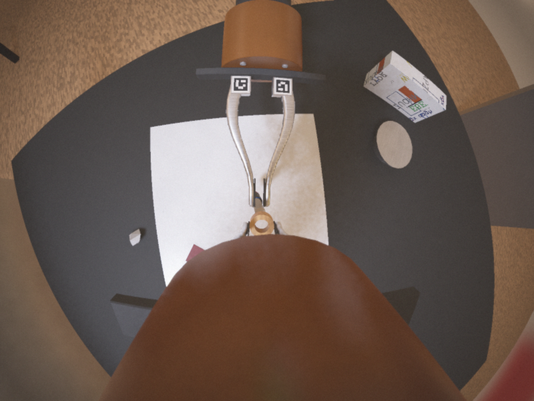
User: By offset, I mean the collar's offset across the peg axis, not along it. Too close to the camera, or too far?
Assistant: Too far.
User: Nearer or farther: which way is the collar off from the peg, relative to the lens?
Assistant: Farther
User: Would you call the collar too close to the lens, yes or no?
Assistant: No
